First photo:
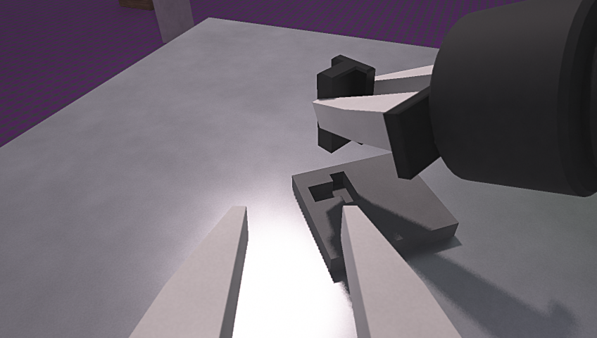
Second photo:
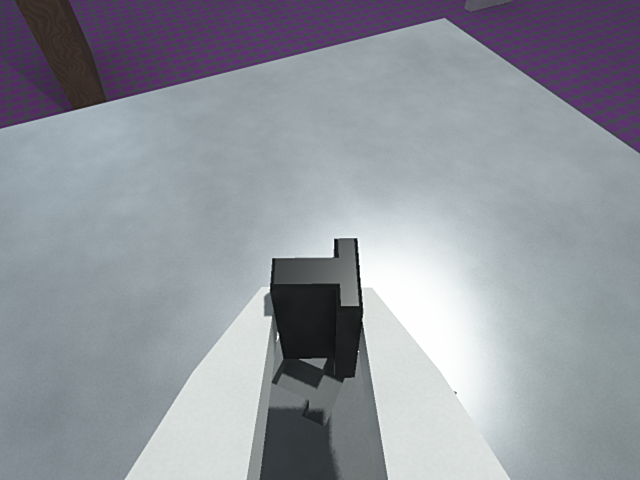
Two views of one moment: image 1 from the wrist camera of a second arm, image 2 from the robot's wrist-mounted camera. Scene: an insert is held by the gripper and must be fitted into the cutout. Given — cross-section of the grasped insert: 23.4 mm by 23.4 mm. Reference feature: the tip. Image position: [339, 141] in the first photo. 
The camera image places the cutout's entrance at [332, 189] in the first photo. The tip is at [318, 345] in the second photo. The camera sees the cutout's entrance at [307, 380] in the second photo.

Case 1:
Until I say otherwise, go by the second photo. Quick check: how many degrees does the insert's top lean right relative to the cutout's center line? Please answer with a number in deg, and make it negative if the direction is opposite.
-1
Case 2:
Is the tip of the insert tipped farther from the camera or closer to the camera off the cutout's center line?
closer
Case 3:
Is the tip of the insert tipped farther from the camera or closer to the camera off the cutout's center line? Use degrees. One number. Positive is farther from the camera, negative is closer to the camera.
-2
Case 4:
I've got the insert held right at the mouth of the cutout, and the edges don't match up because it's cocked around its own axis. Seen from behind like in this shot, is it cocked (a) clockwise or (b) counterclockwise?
b
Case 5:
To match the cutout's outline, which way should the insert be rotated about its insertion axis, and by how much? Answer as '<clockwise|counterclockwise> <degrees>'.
clockwise 24
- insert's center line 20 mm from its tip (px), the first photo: [340, 111]
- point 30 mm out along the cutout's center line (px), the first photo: [334, 150]
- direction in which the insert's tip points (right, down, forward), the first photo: [0.05, 0.77, 0.64]
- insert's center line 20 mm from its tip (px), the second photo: [317, 317]
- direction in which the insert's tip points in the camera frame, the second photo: [0.01, 0.63, 0.78]
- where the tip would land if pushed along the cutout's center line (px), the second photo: [318, 380]
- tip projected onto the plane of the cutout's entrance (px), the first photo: [336, 185]
